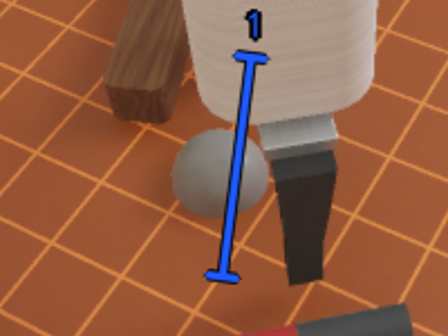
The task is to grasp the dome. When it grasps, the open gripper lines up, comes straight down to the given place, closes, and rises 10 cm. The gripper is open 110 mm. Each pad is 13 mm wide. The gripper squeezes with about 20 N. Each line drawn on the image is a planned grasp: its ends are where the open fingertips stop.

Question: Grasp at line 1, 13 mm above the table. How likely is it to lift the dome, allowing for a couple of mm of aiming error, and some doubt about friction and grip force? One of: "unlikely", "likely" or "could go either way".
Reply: unlikely
